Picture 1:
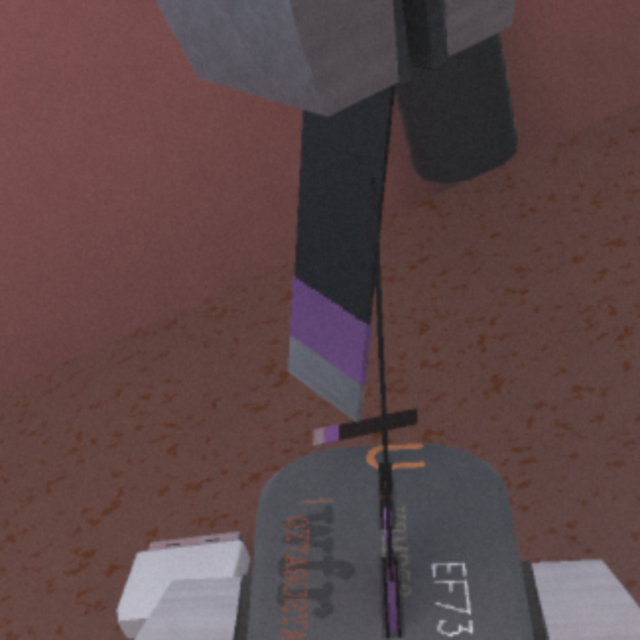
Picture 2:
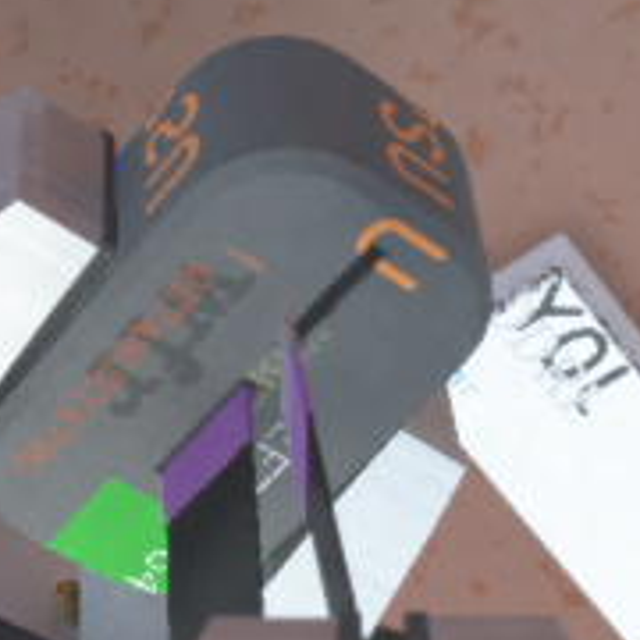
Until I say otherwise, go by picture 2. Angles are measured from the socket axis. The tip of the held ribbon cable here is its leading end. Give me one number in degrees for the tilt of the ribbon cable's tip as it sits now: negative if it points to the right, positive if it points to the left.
+5.4°

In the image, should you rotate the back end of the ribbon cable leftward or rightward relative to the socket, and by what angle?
Leftward, 5.4°

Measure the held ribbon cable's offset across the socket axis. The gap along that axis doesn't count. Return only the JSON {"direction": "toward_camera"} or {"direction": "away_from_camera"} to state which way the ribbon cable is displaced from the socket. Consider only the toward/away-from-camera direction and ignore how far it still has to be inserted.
{"direction": "toward_camera"}

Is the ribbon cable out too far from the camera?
No

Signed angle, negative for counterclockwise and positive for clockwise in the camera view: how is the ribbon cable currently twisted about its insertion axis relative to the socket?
-40.3°

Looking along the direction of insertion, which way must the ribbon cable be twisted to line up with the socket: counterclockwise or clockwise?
clockwise

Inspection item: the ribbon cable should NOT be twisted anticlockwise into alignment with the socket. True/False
True

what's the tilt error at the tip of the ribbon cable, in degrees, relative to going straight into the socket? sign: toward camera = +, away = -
+5.5°

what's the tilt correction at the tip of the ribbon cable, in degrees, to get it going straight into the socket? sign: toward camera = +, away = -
-5.5°

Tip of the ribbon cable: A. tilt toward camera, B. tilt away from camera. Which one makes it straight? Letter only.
B

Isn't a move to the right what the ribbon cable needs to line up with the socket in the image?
Yes

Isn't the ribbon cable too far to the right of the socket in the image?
No

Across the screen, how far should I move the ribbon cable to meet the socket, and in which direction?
3.5 mm to the right
